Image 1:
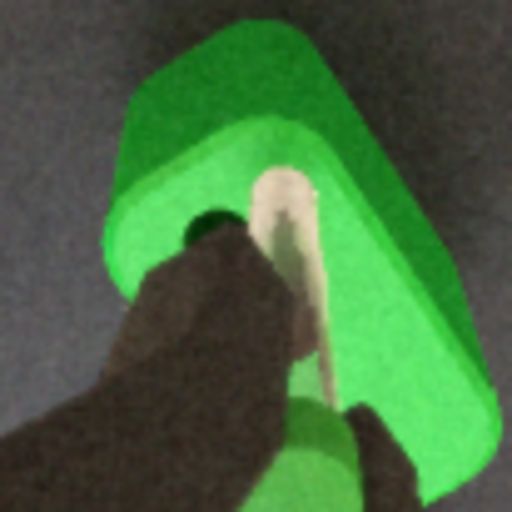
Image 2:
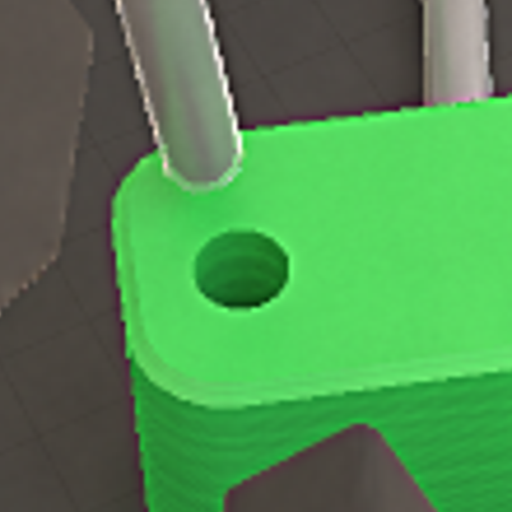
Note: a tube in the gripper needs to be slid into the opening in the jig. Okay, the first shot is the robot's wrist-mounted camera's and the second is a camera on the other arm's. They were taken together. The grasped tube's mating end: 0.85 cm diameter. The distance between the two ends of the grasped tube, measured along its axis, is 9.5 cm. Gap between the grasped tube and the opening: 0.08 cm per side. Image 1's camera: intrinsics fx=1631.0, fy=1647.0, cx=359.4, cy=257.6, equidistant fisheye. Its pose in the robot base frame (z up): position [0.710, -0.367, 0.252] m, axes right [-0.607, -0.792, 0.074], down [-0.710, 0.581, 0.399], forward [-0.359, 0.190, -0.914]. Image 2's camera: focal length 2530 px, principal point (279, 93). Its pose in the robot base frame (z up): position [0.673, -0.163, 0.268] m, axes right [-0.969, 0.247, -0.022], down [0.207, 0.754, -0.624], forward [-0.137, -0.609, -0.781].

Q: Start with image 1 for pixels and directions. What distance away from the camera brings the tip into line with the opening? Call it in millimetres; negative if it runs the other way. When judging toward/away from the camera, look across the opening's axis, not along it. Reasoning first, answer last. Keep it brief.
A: Image 1: tip at (282, 197), opening at (219, 243)
Image 2: tip at (205, 164), opening at (241, 269)
Let g be the gap along the axis, d the offset away from image 1's camera, and s the offset to the right in image 1
s ≈ 8.6 mm
In image 1 it looks -6.1 mm out along the axis: 0.39 g + 0.92 d - 0.05 s = -6.1
In image 2 it looks 11.3 mm out along the axis: 0.57 g - 0.36 d + 0.74 s = 11.3
Solving: g = 3.8 mm, d = -7.8 mm
So: 7.8

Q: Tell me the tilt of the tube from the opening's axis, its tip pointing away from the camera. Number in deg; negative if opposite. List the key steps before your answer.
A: If it were straight, the tube would be seen about 22° from end-on
It's seen about 14° from end-on
Its tail end leans 22 - 14 = 8° nearer to the camera, so its tip points further from the camera
So: 8
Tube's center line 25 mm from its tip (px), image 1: (284, 251)
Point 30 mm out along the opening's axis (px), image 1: (218, 344)
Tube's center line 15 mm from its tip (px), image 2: (180, 72)
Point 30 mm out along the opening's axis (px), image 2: (230, 90)
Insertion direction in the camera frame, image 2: [0.02, 0.62, 0.78]
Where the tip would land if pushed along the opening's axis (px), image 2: (206, 185)
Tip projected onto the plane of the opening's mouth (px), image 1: (282, 187)
